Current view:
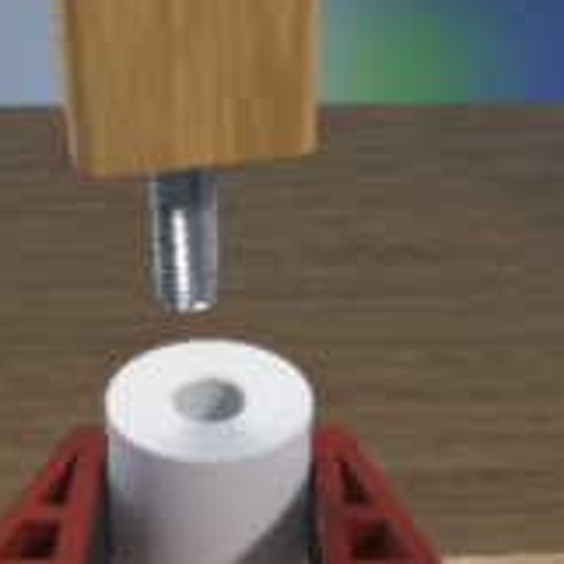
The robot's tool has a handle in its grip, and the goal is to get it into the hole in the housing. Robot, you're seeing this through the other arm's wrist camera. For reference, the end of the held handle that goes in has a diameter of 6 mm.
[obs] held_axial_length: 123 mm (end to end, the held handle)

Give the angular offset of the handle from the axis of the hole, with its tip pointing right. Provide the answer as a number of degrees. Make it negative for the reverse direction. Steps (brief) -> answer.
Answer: Tip at (187, 294)
30 mm back along its center line: (177, 18)
If it were straight, that would be at (186, 3)
The difference has a component of 8.2 px left
At about 11.51 px/mm, that's 8.2 / 11.51 = 0.7 mm
Its tail end leans asin(0.7 / 30) = 1° that way, so its tip points right
=> 1
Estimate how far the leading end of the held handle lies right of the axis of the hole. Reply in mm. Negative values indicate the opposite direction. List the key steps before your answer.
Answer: Tip at (187, 294), hole at (209, 398)
Gap along the axis ≈ 12.0 mm
Pushed straight in, it lands at (187, 396)
Its miss has a component of 21.3 px left
Scale that way ≈ 9.98 px/mm
Offset = 21.3 / 9.98 = 2.1 mm
=> -2.1
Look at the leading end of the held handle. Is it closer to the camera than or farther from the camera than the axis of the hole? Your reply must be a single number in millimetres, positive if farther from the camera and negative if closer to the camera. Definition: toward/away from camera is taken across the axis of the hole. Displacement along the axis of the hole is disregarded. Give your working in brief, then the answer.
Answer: Tip at (187, 294), hole at (209, 398)
Gap along the axis ≈ 12.0 mm
Pushed straight in, it lands at (187, 396)
Its miss has a component of 2.0 px farther from the camera
Scale that way ≈ 5.85 px/mm
Offset = 2.0 / 5.85 = 0.3 mm
=> 0.3
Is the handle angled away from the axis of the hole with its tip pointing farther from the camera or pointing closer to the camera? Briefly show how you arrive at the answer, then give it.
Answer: Tip at (187, 294)
30 mm back along its center line: (177, 18)
If it were straight, that would be at (186, 3)
The difference has a component of 13.9 px closer to the camera
At about 4.24 px/mm, that's 13.9 / 4.24 = 3.3 mm
Its tail end leans asin(3.3 / 30) = 6° that way, so its tip points farther from the camera
=> Farther
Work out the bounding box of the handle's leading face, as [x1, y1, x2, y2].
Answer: [157, 275, 217, 312]
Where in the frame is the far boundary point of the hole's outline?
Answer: (209, 376)
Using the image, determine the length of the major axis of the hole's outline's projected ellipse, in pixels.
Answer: 75
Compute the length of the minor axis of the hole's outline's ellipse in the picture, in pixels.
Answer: 44
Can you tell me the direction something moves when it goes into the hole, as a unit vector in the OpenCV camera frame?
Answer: [-0.01, 0.89, 0.46]
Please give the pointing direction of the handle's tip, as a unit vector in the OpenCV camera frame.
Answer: [0.01, 0.83, 0.56]
